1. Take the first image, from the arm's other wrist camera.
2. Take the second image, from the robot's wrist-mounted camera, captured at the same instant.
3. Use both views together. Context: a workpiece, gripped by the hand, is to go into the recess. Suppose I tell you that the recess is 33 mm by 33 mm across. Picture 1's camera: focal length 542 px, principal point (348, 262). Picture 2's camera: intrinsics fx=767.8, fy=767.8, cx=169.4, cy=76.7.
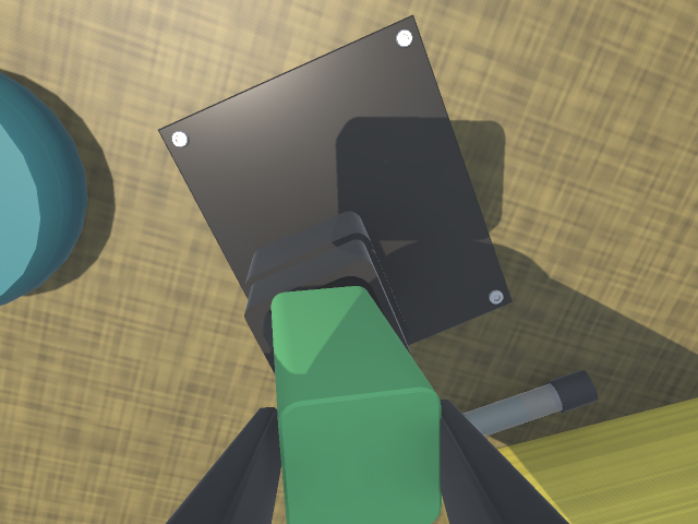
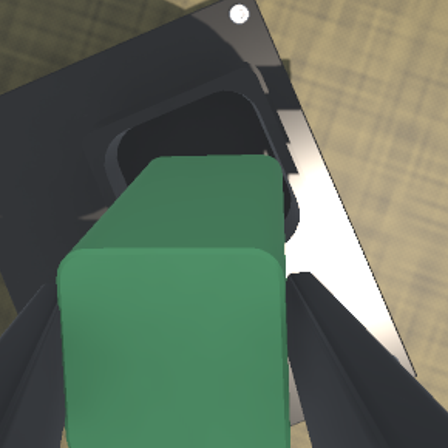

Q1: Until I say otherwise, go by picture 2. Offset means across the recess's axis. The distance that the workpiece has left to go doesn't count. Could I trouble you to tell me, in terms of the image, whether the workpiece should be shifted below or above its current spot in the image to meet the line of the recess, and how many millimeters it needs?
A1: Above, 6 mm
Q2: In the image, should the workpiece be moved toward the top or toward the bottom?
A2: Top
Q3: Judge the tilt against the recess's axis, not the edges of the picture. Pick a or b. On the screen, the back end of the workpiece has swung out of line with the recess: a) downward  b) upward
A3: a
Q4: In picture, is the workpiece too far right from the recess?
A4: Yes
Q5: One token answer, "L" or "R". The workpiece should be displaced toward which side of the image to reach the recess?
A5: L
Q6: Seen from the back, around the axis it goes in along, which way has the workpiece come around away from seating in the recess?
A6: Clockwise
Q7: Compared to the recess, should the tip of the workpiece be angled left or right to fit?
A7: Left.
